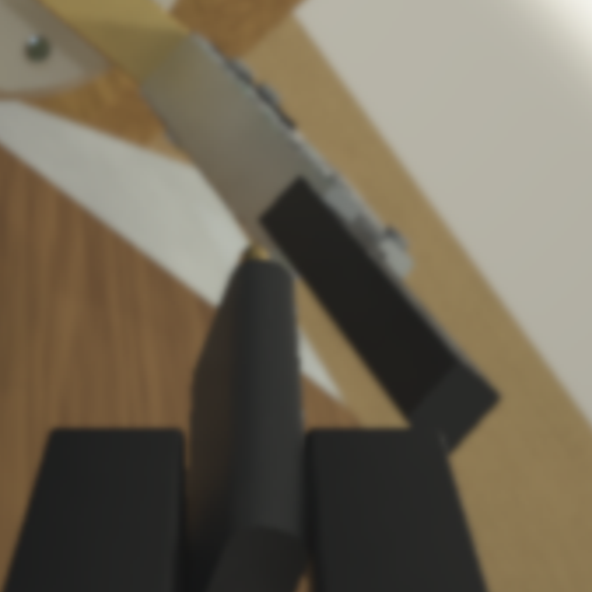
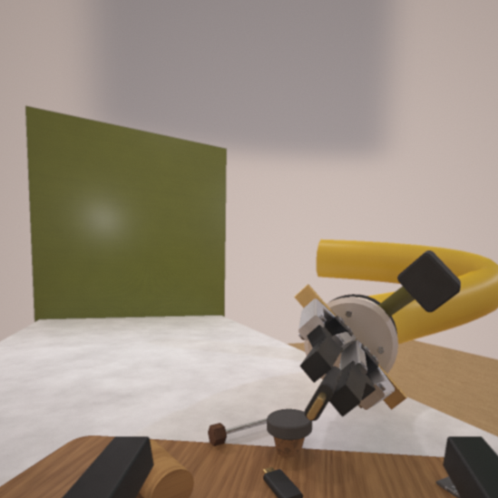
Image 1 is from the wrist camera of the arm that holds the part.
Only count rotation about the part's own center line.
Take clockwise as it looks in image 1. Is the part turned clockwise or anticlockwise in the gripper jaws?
clockwise
